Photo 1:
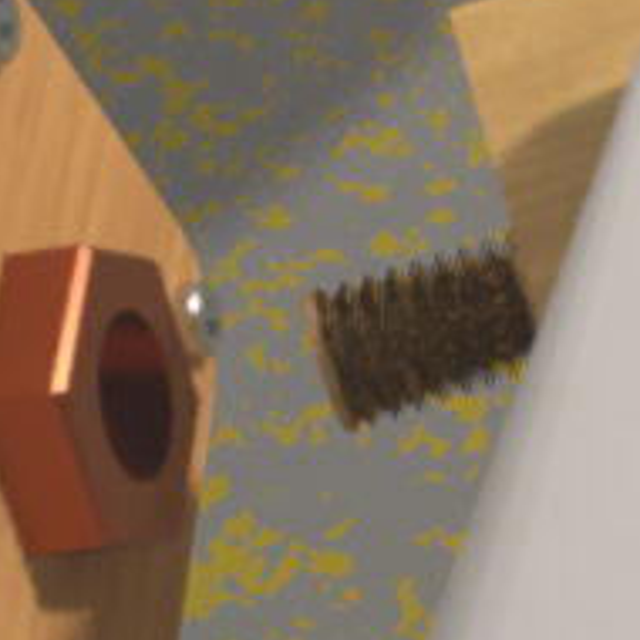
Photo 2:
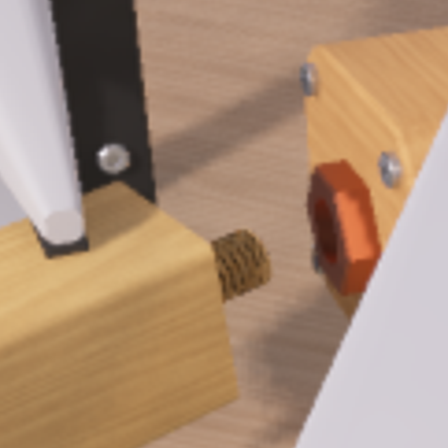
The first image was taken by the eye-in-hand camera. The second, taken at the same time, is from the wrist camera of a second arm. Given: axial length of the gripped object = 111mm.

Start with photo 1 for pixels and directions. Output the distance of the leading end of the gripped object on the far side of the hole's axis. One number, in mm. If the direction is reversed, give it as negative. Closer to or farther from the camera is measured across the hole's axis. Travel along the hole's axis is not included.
1.4

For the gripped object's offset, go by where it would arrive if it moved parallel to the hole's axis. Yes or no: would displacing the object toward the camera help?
Yes

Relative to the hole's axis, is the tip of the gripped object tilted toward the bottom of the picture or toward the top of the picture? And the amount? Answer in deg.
10° down

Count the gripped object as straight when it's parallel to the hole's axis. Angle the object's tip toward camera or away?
away

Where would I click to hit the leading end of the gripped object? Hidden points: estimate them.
(326, 363)

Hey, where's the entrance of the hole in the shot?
(136, 396)

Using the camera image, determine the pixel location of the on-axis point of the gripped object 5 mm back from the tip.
(419, 334)

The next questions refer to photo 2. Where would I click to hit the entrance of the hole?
(326, 231)

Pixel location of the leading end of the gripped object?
(255, 255)

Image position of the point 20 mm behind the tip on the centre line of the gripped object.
(116, 317)

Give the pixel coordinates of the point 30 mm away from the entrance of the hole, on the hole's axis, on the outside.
(93, 275)

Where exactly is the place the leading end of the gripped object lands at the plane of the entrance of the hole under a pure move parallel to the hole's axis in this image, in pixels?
(329, 241)

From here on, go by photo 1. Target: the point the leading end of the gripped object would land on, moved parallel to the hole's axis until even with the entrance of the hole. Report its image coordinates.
(147, 386)

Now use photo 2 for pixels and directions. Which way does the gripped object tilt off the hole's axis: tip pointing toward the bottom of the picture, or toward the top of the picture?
Up
